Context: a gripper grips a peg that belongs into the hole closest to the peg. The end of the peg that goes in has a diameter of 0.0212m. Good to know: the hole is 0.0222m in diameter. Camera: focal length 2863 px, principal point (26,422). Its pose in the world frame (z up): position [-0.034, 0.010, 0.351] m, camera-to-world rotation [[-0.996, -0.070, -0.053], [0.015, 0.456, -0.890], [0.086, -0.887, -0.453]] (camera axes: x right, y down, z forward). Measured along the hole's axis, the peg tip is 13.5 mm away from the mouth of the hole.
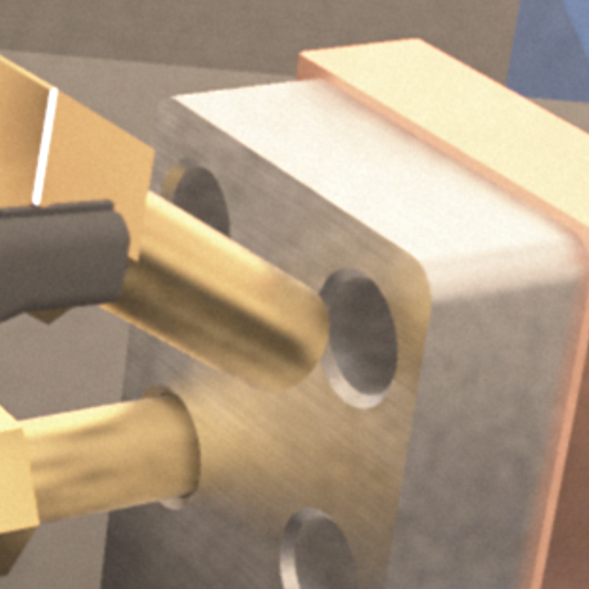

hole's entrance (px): (354,338)
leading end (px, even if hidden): (286,341)
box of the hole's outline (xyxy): [320, 278, 390, 397]
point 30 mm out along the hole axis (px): (218,361)
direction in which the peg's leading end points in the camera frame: [0.62, 0.30, 0.72]
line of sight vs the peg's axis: 40°
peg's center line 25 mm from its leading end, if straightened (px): (170,361)
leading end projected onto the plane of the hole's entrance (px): (346,330)
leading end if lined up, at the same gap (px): (294,348)

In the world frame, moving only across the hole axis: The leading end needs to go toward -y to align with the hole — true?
no

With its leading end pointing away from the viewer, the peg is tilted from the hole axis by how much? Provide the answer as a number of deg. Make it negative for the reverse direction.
24

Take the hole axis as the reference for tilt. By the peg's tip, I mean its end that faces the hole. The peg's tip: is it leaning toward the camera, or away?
away

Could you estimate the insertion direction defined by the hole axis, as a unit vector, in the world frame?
[-0.88, -0.48, 0.00]

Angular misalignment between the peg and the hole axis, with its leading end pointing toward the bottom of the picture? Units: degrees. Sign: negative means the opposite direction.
24

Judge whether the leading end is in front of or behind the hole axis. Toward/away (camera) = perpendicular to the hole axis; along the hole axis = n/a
behind

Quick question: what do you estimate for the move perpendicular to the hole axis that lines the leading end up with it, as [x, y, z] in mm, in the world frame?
[-1.4, 2.5, -0.2]
